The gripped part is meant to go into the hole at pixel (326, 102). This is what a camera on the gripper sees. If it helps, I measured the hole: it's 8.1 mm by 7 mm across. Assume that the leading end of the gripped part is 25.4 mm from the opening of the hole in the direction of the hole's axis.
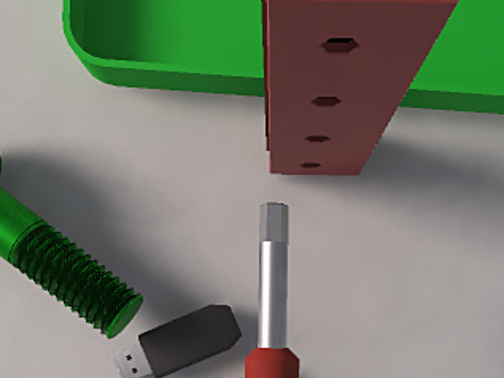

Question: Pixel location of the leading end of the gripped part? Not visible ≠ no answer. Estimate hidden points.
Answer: (274, 204)
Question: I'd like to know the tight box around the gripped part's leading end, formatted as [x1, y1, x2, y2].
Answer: [262, 202, 286, 207]
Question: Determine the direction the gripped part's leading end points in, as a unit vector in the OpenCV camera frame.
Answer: [0.01, -1.00, -0.05]
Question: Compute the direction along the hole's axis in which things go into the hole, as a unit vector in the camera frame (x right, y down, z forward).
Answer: [0.01, -1.00, -0.05]
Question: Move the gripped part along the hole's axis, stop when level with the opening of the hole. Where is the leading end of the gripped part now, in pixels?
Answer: (275, 106)
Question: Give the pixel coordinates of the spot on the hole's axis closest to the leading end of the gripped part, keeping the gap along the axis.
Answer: (324, 202)
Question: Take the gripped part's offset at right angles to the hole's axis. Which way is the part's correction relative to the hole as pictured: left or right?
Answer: Right
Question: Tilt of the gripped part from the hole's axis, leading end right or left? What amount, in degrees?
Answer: 0°
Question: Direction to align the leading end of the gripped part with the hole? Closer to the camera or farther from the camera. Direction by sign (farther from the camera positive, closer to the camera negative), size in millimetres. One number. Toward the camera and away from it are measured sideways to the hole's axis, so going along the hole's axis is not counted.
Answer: -3.4
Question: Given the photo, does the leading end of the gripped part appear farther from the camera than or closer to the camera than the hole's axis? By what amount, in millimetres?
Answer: 3.4 mm farther
